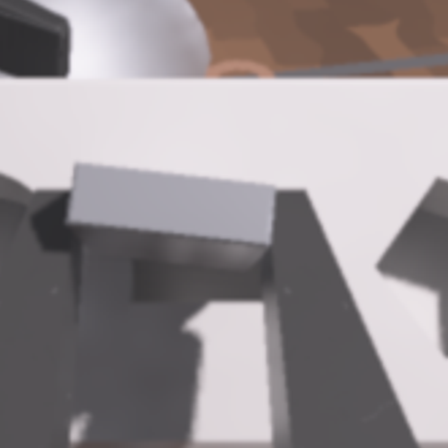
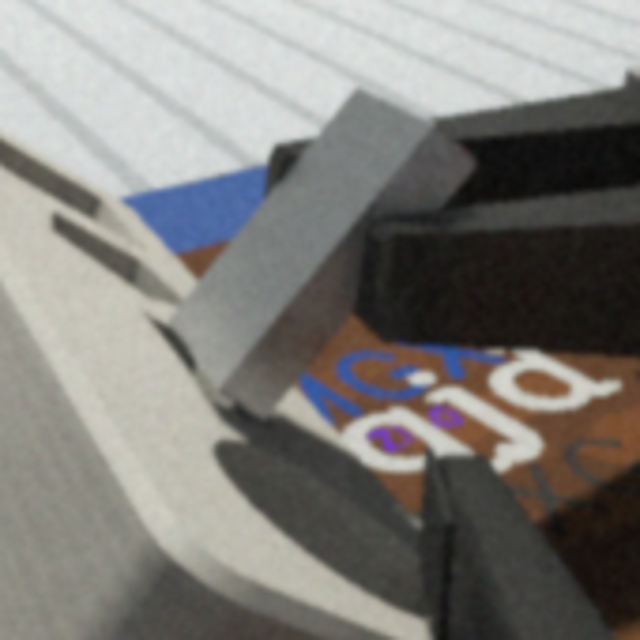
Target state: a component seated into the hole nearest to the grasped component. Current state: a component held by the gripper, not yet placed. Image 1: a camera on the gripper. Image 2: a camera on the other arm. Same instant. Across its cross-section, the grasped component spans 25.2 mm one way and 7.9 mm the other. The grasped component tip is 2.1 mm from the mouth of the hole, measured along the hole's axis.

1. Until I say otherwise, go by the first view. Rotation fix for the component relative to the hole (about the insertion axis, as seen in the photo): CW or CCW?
CCW
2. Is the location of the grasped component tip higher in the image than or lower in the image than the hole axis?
Higher
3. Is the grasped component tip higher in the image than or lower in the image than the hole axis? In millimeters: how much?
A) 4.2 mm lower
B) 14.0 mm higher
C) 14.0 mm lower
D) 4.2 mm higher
D
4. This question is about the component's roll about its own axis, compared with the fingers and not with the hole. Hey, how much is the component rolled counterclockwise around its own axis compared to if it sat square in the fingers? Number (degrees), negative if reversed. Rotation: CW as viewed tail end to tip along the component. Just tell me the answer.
-7
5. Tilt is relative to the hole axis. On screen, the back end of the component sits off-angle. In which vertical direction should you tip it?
Up
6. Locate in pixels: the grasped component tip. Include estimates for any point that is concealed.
[171, 238]
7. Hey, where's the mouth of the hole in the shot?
[218, 266]
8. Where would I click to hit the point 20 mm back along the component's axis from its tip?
[171, 224]
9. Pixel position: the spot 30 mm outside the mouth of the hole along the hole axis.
[227, 227]
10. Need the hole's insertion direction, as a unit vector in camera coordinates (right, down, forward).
[0.00, 0.21, 0.98]
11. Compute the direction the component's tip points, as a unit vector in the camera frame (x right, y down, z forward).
[0.00, 0.11, 0.99]
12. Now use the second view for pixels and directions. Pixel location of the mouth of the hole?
[207, 369]
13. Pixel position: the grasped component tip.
[212, 369]
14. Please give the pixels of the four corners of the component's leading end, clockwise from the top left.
[170, 323], [207, 350], [259, 420], [218, 391]
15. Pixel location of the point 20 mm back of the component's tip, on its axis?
[308, 251]
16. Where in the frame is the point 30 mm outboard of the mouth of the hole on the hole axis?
[330, 189]
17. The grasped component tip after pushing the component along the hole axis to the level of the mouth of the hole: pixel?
[203, 382]
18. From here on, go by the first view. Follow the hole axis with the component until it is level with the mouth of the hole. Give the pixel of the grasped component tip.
[171, 241]
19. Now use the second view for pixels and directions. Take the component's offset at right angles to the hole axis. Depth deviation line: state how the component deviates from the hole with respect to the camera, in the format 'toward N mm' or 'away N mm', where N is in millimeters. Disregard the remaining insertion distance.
toward 8.7 mm
